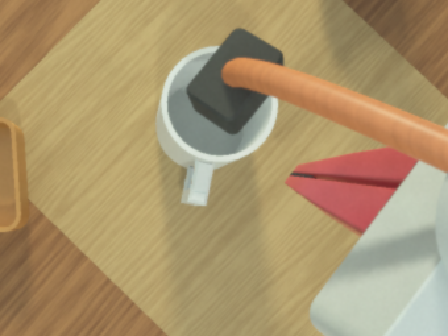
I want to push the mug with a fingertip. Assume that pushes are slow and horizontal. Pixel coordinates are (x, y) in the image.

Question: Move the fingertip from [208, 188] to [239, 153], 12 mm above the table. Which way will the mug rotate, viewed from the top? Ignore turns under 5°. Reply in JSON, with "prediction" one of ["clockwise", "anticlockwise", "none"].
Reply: {"prediction": "anticlockwise"}
